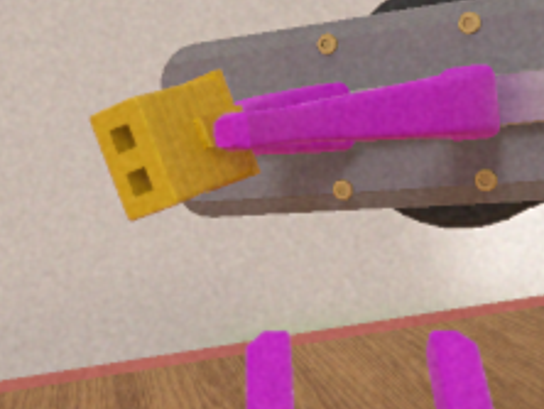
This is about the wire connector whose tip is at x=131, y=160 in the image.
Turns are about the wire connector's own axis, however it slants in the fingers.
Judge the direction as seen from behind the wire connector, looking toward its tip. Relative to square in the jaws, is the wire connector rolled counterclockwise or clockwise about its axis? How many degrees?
clockwise, 13.7°
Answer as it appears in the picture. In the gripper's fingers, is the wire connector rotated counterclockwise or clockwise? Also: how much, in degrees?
counterclockwise, 13.7°
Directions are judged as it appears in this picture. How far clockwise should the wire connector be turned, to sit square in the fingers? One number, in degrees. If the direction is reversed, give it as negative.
13.7
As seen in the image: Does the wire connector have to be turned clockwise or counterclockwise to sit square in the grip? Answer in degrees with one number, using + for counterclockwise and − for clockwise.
-13.7
